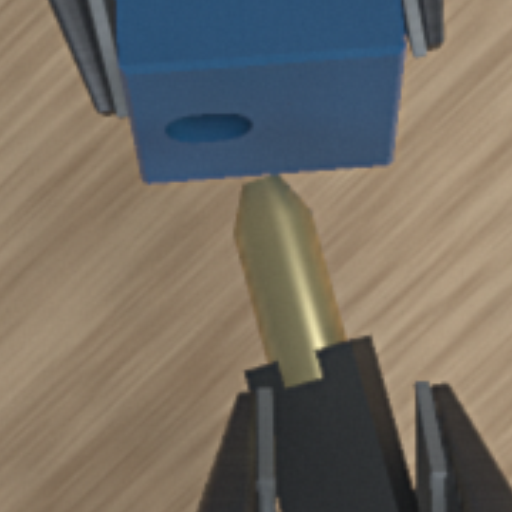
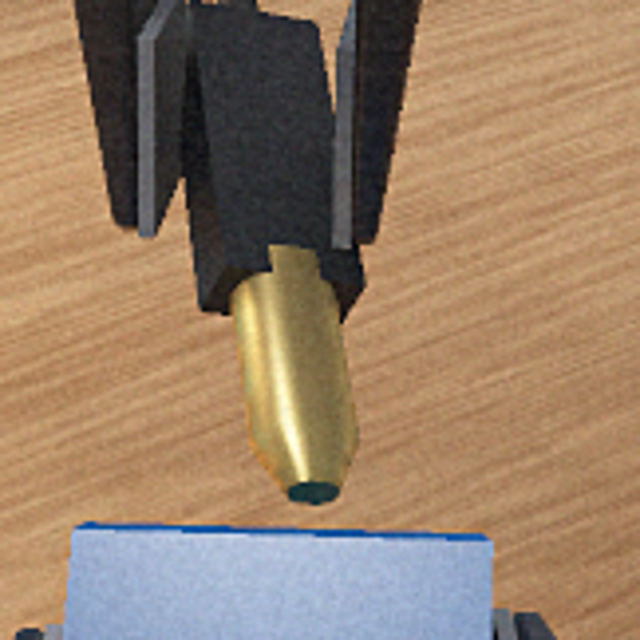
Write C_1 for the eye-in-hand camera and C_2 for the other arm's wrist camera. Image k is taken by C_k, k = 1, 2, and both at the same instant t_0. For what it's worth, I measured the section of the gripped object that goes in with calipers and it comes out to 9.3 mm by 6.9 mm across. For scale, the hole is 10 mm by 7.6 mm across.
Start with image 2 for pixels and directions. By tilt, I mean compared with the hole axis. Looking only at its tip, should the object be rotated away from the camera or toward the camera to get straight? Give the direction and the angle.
Away from the camera, 16°
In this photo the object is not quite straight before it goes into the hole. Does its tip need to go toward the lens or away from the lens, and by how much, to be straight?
Away from the lens, 16°
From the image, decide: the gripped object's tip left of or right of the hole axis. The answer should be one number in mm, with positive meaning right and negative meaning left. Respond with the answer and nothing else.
-5.5
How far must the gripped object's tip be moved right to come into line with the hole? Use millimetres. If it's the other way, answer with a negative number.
5.5
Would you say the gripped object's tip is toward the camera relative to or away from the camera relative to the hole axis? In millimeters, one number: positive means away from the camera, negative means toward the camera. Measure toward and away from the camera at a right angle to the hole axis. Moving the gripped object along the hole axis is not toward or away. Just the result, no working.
0.2
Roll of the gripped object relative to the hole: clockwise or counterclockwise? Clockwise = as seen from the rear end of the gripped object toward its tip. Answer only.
Counterclockwise
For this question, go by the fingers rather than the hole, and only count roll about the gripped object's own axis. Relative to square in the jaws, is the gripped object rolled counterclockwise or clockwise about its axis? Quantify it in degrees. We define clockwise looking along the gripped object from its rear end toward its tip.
Counterclockwise, 24 degrees
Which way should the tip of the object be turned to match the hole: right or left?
Left
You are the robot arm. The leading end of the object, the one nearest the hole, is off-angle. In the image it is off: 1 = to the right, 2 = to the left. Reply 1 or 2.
1
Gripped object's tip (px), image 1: (260, 180)
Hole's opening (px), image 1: (208, 128)
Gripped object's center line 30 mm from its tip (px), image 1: (333, 447)
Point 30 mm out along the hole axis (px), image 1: (224, 386)
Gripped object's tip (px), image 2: (313, 493)
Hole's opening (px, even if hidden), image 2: (378, 581)
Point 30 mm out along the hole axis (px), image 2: (389, 229)
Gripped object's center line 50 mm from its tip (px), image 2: (243, 42)
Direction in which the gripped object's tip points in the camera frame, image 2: [0.12, 0.73, -0.67]
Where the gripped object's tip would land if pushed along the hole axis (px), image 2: (309, 578)
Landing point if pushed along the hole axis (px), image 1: (256, 124)
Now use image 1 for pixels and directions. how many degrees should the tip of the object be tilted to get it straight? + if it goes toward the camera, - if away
-16°
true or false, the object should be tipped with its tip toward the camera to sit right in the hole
false
